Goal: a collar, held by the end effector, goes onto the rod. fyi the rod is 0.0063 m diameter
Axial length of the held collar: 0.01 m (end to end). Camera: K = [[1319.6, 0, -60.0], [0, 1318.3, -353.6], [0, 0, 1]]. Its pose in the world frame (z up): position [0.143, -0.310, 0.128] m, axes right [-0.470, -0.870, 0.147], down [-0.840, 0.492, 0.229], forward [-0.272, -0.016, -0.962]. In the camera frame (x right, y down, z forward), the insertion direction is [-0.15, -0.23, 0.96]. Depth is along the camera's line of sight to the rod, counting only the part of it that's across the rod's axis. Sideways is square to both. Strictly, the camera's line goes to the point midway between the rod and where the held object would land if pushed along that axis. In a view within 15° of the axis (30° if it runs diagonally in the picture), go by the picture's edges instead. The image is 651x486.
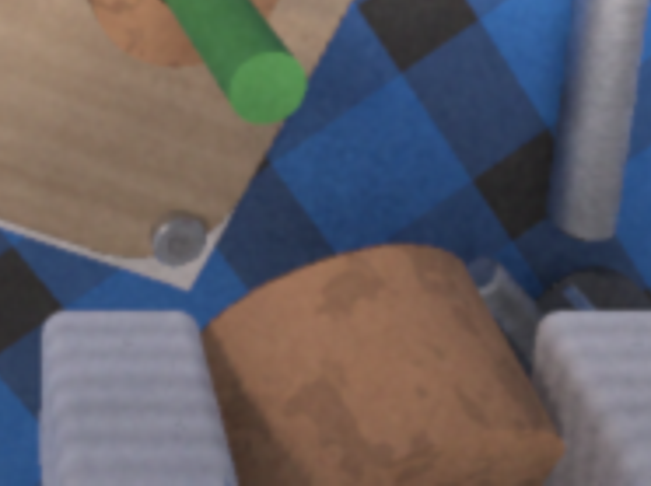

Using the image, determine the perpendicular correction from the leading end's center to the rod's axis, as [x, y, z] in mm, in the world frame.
[-1.8, -5.8, 0.0]
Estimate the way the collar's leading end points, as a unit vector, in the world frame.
[0.39, -0.11, -0.91]
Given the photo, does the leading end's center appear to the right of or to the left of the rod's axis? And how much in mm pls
left, 6 mm
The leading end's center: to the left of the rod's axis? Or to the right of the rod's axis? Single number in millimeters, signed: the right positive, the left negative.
-6
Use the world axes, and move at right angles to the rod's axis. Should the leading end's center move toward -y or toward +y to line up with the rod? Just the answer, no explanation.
-y
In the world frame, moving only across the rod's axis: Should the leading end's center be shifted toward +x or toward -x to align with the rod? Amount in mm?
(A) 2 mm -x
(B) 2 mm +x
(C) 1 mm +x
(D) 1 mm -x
A
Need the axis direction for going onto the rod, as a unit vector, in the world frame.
[0.00, 0.00, -1.00]
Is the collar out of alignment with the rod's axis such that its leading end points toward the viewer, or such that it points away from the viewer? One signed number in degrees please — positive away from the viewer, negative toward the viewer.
-23
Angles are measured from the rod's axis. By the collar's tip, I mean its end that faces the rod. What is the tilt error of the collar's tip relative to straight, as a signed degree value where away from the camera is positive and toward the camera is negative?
-23°
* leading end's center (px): (321, 326)
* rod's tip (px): (268, 88)
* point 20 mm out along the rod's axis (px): (389, 262)
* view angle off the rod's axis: 38 degrees
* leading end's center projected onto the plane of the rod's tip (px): (193, 108)
